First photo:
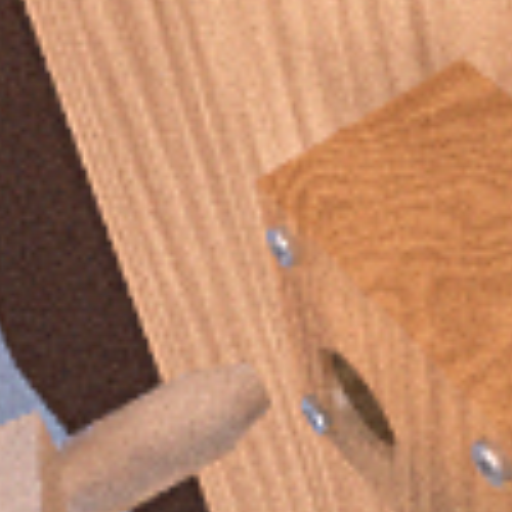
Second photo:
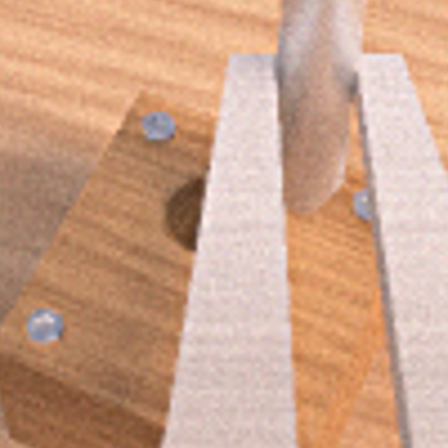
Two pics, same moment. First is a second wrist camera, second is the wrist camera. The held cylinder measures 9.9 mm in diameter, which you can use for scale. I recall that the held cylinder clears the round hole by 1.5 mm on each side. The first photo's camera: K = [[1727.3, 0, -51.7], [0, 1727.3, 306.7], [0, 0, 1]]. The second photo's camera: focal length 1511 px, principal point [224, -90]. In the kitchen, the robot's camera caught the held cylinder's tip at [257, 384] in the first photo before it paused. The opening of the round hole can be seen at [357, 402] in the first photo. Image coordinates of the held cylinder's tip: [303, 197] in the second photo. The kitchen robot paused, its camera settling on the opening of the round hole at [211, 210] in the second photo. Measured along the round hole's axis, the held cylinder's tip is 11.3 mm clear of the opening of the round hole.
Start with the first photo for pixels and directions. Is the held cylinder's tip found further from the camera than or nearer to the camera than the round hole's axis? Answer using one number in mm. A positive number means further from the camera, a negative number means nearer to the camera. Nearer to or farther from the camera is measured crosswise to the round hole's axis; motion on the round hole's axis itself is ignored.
-11.0
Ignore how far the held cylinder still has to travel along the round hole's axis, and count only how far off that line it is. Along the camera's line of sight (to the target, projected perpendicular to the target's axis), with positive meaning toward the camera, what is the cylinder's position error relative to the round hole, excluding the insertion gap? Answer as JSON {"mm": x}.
{"mm": 11.0}
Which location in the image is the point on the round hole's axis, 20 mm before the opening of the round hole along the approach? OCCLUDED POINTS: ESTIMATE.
[210, 493]
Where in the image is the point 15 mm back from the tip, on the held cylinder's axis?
[136, 452]
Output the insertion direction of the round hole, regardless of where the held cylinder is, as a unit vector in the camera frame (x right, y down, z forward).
[0.86, -0.51, 0.10]
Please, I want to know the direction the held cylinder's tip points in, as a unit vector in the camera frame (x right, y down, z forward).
[0.87, -0.48, 0.08]
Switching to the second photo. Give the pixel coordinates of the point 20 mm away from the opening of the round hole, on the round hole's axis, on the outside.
[210, 128]
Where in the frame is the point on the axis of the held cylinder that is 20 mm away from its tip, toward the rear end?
[312, 104]
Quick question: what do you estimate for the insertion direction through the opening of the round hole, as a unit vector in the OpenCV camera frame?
[0.00, 0.68, 0.73]
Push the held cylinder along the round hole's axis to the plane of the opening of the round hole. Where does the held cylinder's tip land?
[300, 241]
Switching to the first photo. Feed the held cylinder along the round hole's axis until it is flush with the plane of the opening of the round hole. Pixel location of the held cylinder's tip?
[344, 331]
